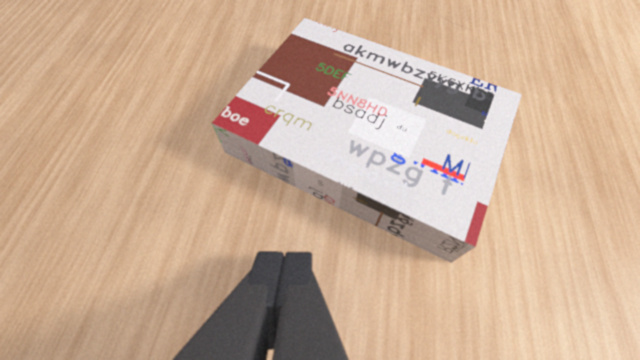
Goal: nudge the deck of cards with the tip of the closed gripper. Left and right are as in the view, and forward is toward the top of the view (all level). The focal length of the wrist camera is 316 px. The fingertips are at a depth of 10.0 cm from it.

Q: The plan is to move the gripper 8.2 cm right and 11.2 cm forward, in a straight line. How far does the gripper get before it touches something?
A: About 2.4 cm

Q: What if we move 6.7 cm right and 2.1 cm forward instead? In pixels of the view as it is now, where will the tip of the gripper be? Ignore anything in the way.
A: [480, 211]

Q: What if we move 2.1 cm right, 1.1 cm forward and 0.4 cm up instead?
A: [352, 234]
